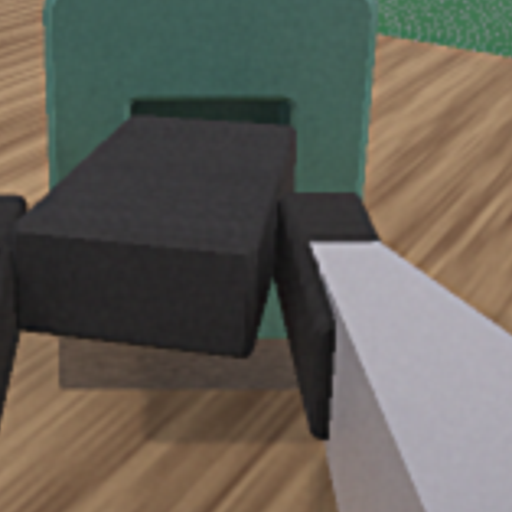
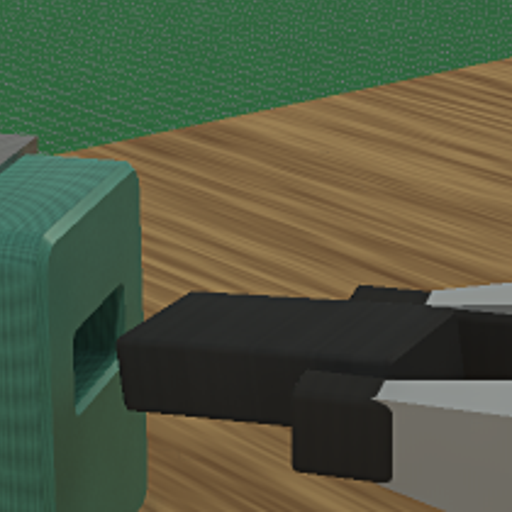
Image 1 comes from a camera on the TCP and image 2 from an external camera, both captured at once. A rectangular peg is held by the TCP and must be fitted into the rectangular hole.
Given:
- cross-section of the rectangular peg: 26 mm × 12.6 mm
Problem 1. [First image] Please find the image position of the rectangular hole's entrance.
(210, 139)

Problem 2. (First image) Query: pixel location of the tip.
(210, 158)

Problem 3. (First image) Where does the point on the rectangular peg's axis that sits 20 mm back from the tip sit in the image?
(184, 201)

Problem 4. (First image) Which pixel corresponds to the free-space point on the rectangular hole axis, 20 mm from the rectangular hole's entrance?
(218, 193)

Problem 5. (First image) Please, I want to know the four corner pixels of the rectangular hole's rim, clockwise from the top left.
(129, 102), (292, 102), (288, 176), (129, 175)

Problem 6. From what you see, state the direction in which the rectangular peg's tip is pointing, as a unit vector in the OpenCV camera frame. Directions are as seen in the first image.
[0.23, -0.20, 0.95]

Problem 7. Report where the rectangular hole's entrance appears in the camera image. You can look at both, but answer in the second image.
(100, 347)

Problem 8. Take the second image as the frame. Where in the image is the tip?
(156, 349)

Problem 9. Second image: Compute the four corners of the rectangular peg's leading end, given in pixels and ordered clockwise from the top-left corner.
(115, 342), (187, 295), (196, 355), (124, 405)

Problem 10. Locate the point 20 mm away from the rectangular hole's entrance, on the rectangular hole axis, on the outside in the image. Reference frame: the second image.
(215, 359)

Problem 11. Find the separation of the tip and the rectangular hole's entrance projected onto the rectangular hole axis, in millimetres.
10

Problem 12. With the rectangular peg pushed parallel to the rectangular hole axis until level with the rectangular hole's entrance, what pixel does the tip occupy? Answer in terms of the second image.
(99, 343)

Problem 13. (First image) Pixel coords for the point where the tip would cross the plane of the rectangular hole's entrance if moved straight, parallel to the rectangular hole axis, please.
(206, 134)

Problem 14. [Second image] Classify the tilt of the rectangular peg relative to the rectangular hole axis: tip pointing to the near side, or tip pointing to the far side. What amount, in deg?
15.2° to the far side

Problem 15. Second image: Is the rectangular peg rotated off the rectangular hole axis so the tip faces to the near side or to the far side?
Far side

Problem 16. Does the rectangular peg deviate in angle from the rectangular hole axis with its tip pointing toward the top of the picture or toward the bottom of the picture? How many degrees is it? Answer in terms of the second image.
1.2° down

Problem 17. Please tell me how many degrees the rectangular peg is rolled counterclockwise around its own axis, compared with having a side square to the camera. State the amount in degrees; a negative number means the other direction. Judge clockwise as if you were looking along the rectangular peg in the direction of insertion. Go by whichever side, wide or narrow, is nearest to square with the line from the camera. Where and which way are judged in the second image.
21.5

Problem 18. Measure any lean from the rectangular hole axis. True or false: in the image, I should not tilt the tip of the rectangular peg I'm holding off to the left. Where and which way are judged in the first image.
False

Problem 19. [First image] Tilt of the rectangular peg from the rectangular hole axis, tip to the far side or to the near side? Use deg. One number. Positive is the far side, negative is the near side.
9.1
